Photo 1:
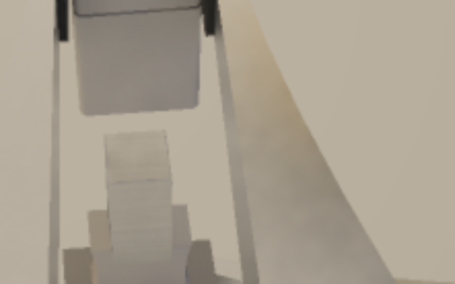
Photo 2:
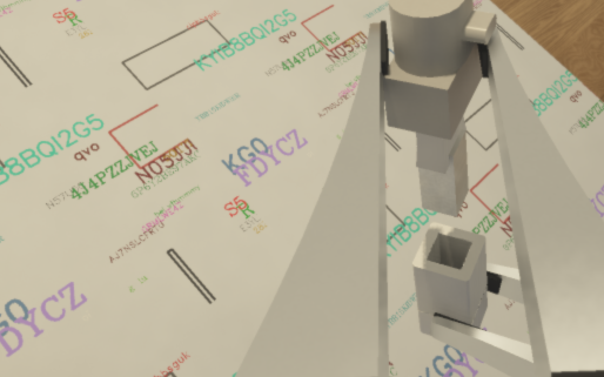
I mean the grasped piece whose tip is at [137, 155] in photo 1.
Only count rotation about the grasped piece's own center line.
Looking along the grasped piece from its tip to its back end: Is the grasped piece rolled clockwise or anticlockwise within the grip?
Anticlockwise
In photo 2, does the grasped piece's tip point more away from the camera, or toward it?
Away
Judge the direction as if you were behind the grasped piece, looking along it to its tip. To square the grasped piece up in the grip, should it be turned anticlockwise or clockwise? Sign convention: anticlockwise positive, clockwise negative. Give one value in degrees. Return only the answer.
23
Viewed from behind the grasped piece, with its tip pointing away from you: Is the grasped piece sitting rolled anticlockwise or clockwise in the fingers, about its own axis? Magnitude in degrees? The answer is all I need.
Clockwise, 23 degrees
